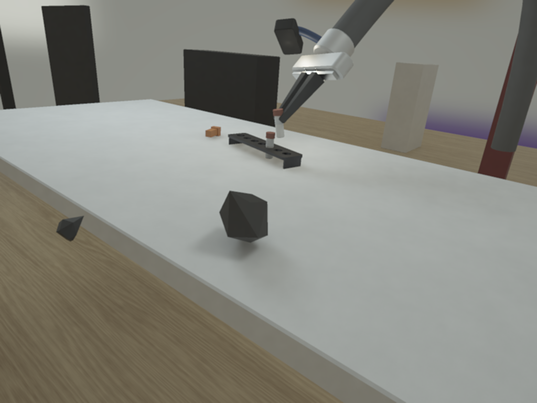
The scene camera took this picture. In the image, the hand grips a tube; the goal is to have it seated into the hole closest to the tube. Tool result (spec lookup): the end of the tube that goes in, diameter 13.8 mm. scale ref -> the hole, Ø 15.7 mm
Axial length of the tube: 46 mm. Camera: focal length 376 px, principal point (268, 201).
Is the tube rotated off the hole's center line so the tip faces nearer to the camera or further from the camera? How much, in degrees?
Can't tell exactly from this view: probably between 27° nearer and 3° further. I'd look again from closer, or from another side.
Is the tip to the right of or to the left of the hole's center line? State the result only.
Right
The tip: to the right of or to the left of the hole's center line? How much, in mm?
Right, 2.7 mm
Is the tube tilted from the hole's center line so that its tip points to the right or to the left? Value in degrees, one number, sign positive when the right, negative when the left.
+10
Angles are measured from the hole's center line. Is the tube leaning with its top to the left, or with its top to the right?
Top to the left
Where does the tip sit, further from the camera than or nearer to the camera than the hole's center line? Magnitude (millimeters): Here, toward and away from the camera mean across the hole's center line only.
Hard to tell from this view: probably between 19.0 mm nearer and 9.0 mm further. A closer look or another angle would help.
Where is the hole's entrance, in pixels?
(277, 150)
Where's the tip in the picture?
(280, 137)
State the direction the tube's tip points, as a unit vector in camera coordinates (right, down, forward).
[0.11, 0.93, 0.36]
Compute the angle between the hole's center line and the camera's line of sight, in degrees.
75°
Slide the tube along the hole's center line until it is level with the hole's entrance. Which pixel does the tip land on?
(279, 151)
